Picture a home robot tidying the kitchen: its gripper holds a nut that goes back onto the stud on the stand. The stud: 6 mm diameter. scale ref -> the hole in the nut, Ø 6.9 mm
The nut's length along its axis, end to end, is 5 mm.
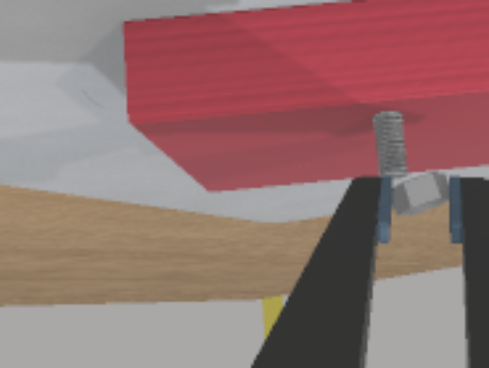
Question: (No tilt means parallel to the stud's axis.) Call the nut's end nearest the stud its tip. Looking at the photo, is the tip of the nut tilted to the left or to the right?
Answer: To the left.
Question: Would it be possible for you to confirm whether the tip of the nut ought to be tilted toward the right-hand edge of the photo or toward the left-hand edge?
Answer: It ought to be tilted toward the right-hand edge.
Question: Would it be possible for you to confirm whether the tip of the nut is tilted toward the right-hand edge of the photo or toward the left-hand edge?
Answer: It is tilted toward the left-hand edge.
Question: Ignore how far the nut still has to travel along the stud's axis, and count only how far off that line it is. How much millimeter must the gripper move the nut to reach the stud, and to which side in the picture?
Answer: 4.2 mm to the left
